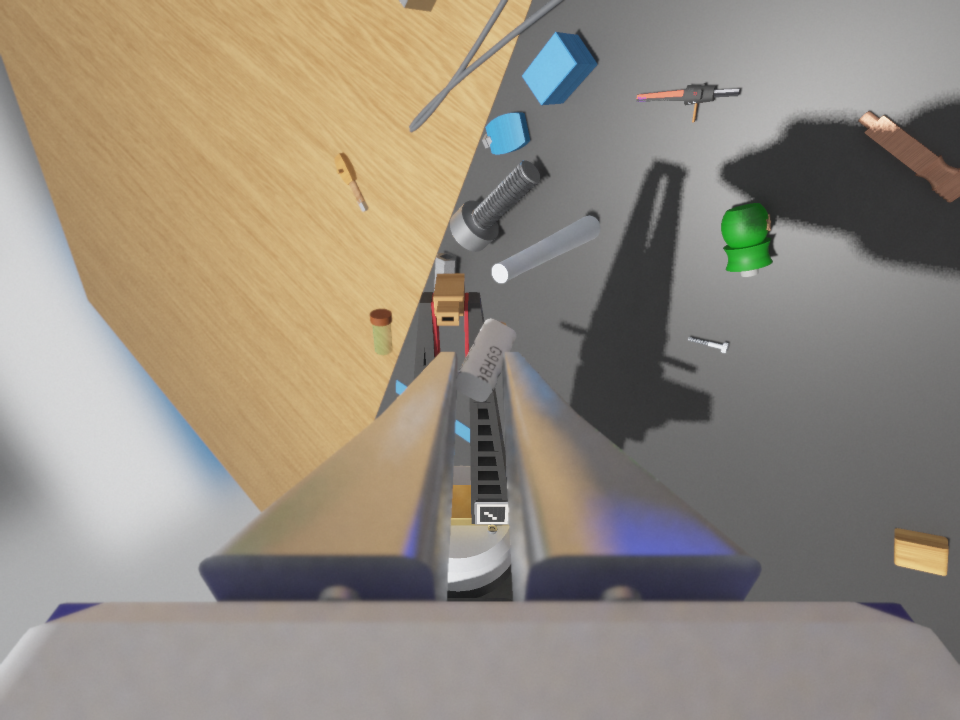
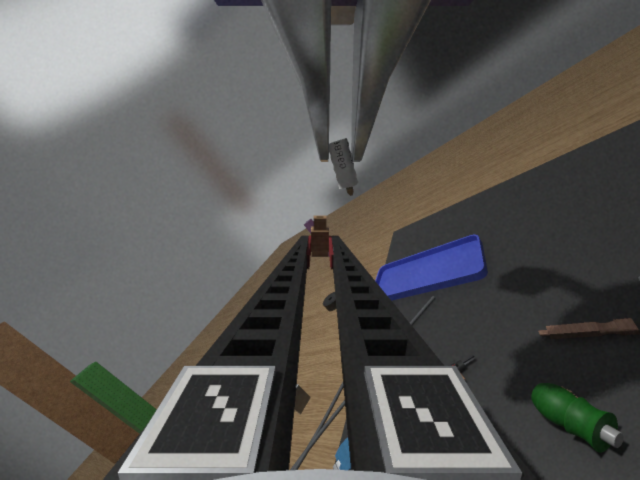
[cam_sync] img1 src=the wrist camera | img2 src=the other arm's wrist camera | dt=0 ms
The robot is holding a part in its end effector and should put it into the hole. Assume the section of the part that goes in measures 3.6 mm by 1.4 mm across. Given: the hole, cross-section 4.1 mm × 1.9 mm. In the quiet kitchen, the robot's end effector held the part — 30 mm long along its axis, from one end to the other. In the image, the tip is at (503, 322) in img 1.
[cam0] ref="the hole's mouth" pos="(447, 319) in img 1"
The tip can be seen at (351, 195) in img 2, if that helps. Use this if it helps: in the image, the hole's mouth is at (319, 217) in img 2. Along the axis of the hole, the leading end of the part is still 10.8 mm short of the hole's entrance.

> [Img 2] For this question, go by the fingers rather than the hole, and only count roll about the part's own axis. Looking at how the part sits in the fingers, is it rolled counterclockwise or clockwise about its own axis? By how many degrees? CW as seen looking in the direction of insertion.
clockwise, 23°

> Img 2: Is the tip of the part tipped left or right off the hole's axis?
right

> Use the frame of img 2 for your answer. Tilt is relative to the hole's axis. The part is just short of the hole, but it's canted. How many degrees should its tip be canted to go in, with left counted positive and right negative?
+17°

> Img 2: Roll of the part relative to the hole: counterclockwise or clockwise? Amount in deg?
clockwise, 23°

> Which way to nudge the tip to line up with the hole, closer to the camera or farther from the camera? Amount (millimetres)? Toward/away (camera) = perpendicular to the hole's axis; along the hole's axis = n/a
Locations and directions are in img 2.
closer, 7.3 mm

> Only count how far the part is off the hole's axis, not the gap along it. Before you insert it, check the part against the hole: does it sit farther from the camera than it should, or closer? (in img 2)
Farther

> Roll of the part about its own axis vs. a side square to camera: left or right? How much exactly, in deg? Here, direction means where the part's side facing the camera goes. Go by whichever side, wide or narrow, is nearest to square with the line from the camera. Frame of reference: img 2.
Hard to tell from this view: somewhere between 47° left and 26° right. I'd look again from closer, or from another side.

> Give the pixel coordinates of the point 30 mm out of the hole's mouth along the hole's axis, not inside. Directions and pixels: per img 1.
(442, 379)

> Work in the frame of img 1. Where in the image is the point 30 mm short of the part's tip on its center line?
(473, 386)

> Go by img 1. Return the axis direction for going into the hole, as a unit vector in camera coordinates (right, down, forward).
[0.00, -0.65, 0.76]

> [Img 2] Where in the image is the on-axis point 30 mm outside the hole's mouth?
(319, 162)

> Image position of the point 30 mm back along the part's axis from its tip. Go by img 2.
(337, 142)

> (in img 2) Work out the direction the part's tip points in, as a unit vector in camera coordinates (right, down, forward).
[0.30, 0.87, 0.40]

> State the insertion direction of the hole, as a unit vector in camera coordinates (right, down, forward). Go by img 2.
[0.00, 0.91, 0.42]

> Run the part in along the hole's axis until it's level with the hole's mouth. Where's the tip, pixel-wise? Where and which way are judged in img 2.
(350, 213)

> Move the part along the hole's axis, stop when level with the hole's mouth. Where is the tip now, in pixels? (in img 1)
(501, 303)
